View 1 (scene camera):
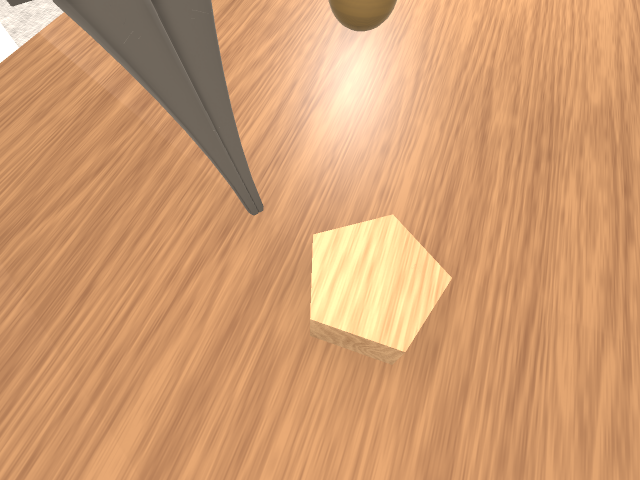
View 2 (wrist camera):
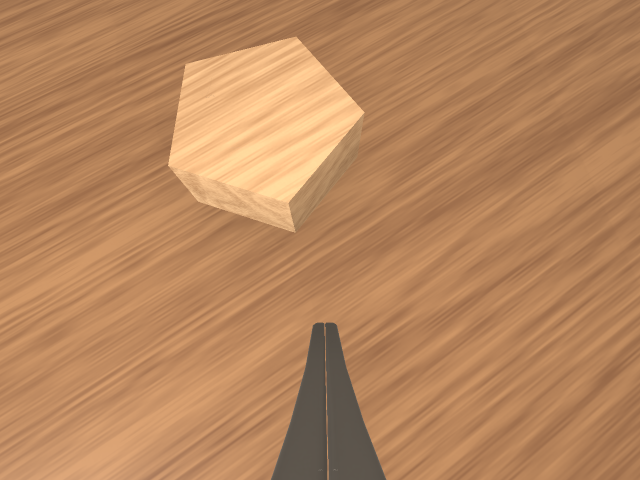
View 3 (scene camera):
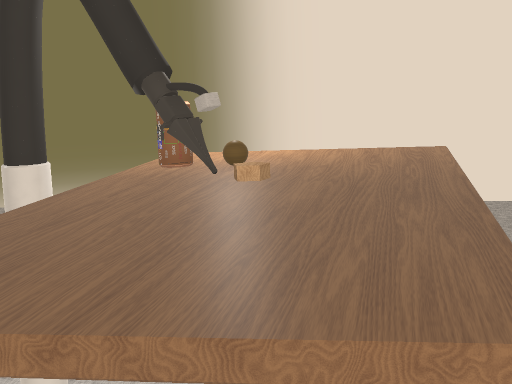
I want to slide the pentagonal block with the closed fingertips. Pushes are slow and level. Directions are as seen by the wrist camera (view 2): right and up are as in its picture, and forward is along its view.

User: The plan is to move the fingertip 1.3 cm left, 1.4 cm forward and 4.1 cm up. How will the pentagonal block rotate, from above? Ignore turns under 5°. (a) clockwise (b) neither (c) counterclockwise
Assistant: b

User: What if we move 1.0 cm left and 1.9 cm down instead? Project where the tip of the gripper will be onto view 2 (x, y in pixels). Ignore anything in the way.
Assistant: (288, 397)

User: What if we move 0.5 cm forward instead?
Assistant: (324, 325)

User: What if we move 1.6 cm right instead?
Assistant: (379, 330)

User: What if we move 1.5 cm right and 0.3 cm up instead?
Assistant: (377, 320)
